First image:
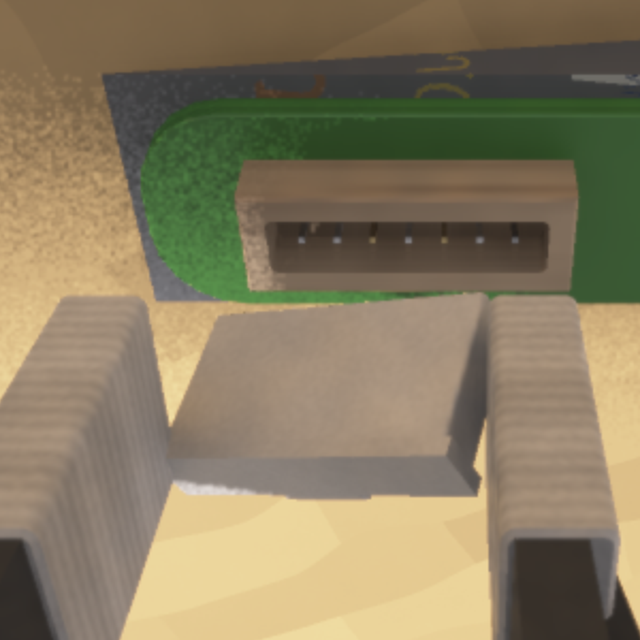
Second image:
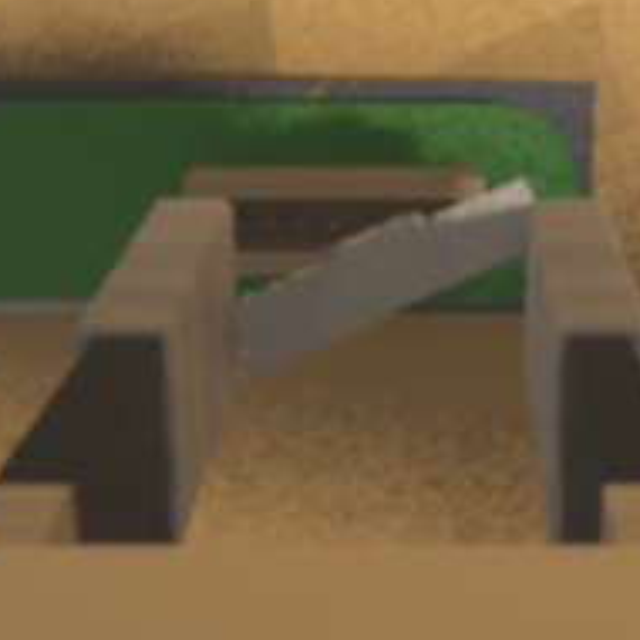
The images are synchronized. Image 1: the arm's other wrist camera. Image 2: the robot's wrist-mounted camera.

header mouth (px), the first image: [408, 247]
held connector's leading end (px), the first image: [357, 322]
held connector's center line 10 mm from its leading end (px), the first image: [329, 402]
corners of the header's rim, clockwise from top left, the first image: [263, 222], [550, 222], [546, 272], [271, 272]
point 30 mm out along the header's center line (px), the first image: [398, 427]
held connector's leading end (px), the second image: [362, 277]
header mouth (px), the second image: [333, 226]
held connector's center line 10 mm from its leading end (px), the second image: [378, 274]
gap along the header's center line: 17 mm
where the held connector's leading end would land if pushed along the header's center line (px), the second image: [370, 246]
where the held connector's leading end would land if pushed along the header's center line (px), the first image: [366, 228]
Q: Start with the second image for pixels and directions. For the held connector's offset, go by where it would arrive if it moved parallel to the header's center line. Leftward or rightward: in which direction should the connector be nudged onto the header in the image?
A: Leftward
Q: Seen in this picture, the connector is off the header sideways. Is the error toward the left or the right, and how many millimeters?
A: Toward the right, 5 mm
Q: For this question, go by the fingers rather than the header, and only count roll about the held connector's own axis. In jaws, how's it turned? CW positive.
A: -23.8°
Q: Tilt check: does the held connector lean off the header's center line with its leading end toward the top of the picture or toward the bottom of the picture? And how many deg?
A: 14.8 degrees down
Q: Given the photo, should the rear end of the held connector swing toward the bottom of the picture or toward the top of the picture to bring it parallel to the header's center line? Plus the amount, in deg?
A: 14.8 degrees down
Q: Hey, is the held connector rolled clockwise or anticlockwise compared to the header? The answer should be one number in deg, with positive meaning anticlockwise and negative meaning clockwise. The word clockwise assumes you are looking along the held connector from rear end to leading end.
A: 22.0
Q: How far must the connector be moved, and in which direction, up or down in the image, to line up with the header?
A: 3 mm up
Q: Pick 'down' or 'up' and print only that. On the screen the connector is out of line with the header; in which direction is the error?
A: down
